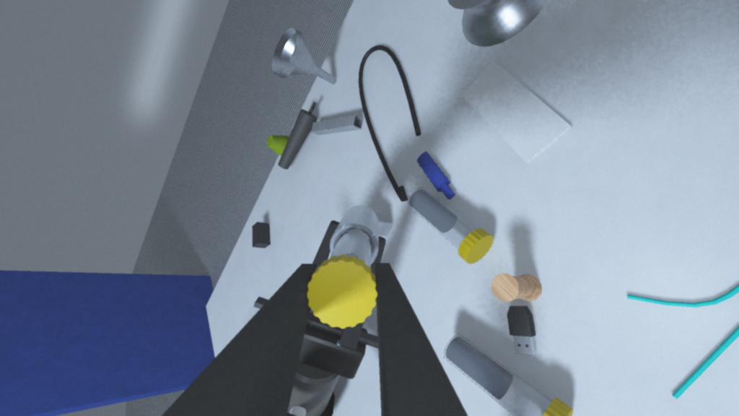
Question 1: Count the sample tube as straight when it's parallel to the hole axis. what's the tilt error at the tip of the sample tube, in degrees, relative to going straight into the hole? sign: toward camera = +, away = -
-5°

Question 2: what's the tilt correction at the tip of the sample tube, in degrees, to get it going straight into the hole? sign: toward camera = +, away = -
+5°

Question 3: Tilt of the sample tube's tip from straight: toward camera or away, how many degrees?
Away, 5°
